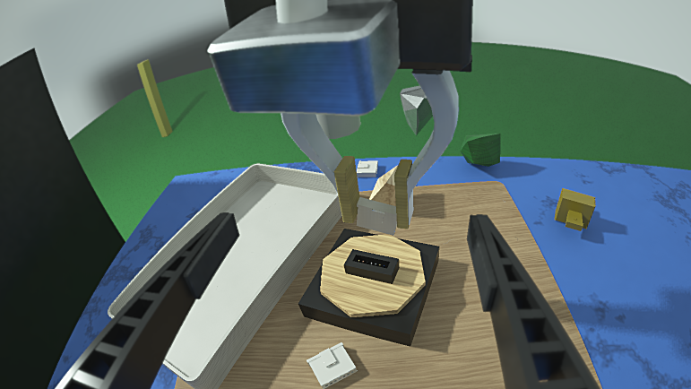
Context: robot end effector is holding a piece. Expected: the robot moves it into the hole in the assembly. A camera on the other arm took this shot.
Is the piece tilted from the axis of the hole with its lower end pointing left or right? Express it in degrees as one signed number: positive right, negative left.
-9
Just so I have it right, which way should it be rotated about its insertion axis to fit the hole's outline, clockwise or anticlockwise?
Clockwise
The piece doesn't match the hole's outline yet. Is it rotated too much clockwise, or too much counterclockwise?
It's rotated too much counterclockwise.
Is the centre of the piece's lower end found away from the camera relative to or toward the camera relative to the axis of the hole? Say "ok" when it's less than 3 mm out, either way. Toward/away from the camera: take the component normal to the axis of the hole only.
away
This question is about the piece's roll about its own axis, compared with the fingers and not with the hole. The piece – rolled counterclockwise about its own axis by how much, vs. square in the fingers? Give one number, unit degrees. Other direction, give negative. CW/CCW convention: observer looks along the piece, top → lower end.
-1
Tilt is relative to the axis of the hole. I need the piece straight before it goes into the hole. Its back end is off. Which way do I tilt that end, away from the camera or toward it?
Away from the camera.
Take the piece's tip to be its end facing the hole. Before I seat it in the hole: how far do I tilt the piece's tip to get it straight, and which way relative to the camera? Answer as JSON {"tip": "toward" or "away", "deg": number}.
{"tip": "toward", "deg": 13}
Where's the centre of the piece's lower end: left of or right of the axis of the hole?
right
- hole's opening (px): [371, 261]
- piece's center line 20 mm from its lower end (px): [379, 206]
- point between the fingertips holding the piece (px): [378, 216]
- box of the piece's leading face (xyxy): [356, 219, 395, 236]
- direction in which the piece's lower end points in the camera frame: [-0.15, 0.56, 0.82]
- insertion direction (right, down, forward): [0.04, 0.72, 0.69]
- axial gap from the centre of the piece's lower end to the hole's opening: 25.8 mm
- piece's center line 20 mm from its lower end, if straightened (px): [373, 201]
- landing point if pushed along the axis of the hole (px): [379, 256]
